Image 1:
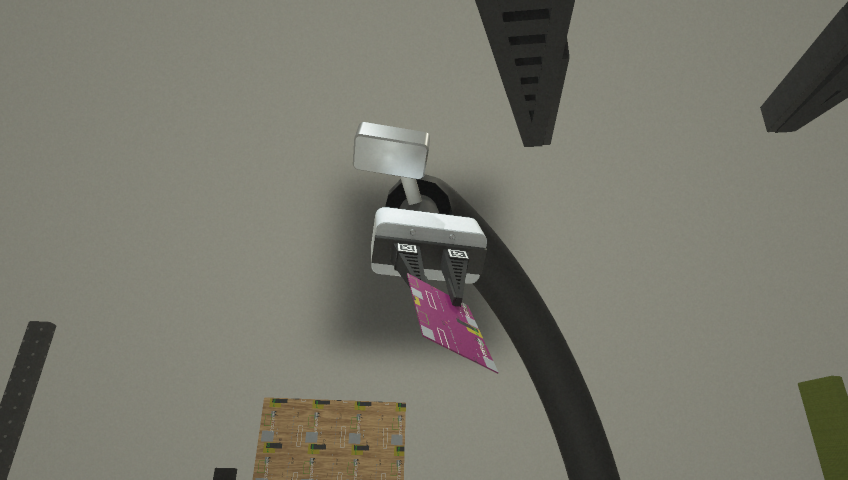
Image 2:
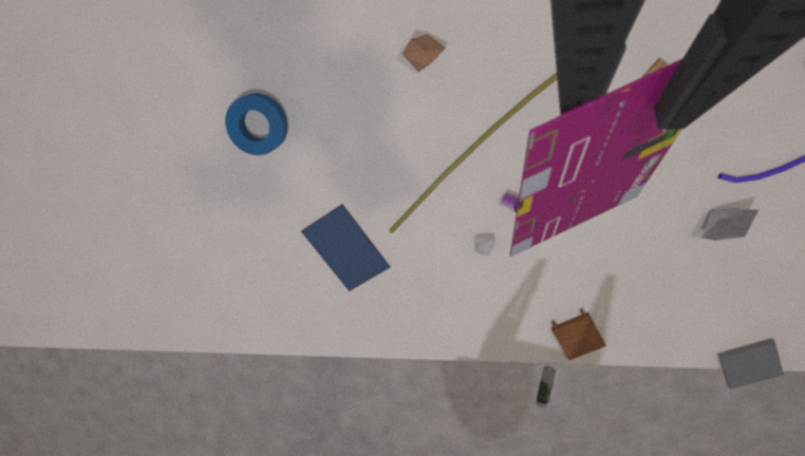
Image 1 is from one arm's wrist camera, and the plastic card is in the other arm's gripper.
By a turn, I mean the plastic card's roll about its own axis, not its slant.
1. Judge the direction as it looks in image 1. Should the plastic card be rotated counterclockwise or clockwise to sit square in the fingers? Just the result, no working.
counterclockwise
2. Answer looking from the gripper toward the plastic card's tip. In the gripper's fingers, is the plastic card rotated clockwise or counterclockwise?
counterclockwise
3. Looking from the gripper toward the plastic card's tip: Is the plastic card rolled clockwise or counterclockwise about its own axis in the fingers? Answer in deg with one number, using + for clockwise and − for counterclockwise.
-23.9
